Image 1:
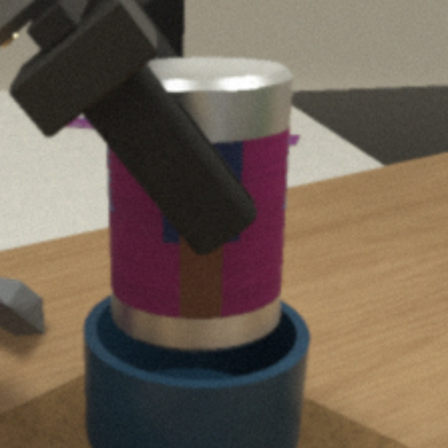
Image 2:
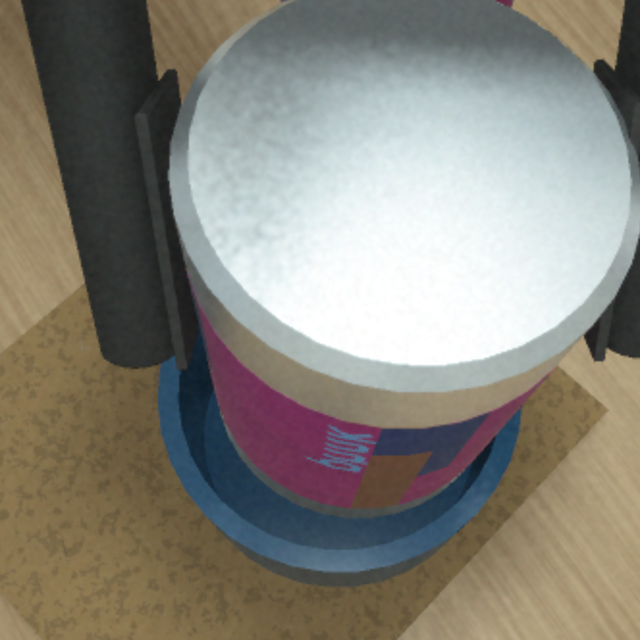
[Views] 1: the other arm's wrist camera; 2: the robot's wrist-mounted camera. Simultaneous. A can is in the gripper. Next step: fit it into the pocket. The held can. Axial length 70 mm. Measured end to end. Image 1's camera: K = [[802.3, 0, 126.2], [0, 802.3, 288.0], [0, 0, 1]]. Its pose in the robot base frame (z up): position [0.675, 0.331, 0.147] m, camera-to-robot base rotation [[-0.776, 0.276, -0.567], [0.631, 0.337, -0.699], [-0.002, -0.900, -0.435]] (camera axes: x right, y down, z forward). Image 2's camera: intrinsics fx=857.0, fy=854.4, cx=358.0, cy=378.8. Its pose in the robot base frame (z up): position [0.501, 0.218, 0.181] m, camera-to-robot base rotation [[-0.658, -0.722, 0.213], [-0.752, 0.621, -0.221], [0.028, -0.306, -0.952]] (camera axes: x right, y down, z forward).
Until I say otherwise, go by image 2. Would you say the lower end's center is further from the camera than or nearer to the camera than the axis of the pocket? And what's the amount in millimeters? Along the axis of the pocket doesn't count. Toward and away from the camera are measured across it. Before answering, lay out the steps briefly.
Image 2: lower end at [355, 384], pocket at [341, 386]
Image 1: lower end at [195, 317], pocket at [195, 326]
Let g be the gap along the axis, d the offset away from image 2's camera, and s the offset to the right in image 2
s ≈ 2.5 mm
In image 2 it looks 0.5 mm out along the axis: 0.3 g + 0.95 d - 0.03 s = 0.5
In image 1 it looks 2.5 mm out along the axis: 0.88 g + 0.48 s = 2.5
Solving: g = 1.5 mm, d = 0.1 mm
So: 0.1 mm further

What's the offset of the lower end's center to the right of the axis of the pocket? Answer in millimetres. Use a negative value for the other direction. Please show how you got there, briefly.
Lower end at [355, 384], pocket at [341, 386]
Gap along the axis ≈ 1.5 mm
Pushed straight in, it lands at [355, 386]
Its miss has a component of 14.5 px to the right
Scale that way ≈ 5.69 px/mm
Offset = 14.5 / 5.69 = 2.5 mm
So: 2.5

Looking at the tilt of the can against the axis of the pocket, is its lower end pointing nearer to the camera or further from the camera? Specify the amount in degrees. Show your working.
If it were straight, the can would be seen about 18° from end-on
It's seen about 19° from end-on
Its tail end leans 19 - 18 = 1° further from the camera, so its lower end points nearer to the camera
So: 1° nearer
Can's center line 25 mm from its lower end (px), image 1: [196, 234]
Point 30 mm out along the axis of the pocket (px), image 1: [199, 227]
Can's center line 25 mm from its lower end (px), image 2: [369, 329]
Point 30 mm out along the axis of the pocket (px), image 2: [342, 324]
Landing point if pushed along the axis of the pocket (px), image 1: [195, 322]

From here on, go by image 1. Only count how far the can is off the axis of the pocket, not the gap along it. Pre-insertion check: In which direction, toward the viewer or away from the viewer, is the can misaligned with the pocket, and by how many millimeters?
Away from the viewer, 2.5 mm

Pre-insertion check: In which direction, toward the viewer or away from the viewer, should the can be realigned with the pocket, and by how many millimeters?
Toward the viewer, 2.5 mm

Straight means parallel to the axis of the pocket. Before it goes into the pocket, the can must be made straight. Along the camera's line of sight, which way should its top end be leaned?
Toward the camera

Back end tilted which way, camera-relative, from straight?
Away from the camera.
